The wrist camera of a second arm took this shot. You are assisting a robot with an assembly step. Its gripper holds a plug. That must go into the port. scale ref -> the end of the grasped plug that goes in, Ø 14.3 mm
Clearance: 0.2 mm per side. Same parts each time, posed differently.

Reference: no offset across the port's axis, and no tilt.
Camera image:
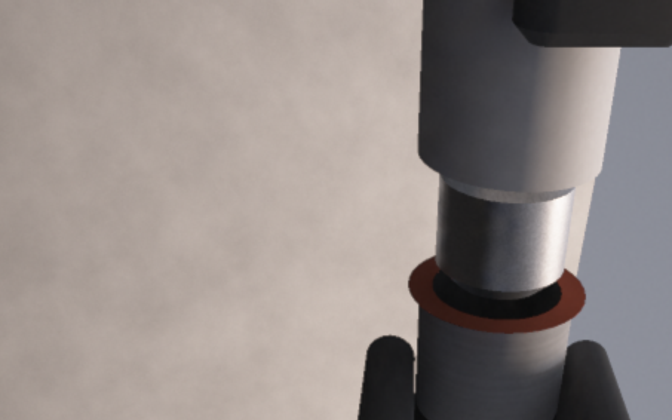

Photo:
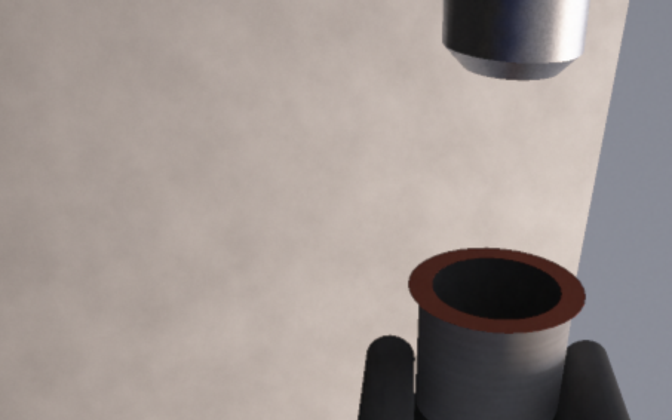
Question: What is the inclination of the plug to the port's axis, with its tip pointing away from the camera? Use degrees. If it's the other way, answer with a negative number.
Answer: -1.9

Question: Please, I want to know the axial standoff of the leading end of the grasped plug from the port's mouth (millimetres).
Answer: 22.7 mm

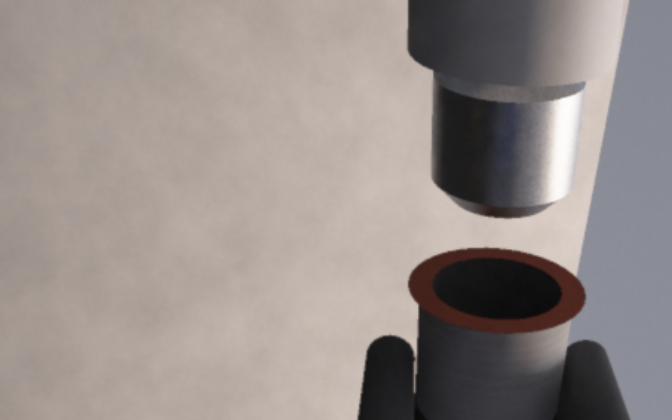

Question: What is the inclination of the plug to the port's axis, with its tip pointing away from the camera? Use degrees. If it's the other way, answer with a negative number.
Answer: 1.0

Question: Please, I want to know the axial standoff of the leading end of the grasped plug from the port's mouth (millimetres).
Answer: 12.4 mm

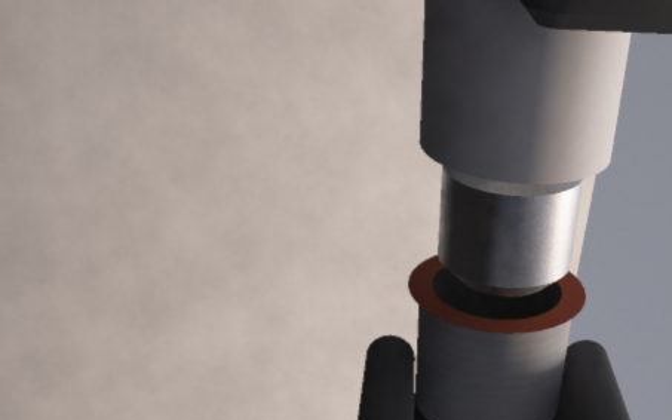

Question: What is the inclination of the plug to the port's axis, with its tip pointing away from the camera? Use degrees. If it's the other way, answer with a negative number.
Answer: 0.0

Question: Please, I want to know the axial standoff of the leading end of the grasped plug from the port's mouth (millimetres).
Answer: 3.1 mm

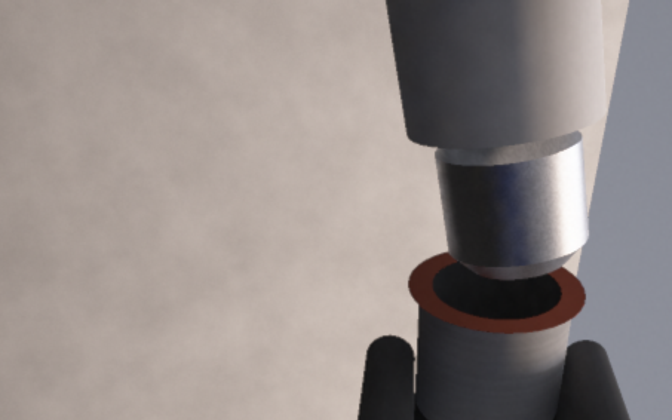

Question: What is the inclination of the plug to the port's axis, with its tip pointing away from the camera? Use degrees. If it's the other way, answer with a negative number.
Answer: -5.4

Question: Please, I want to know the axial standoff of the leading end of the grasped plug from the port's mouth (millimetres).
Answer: 6.7 mm
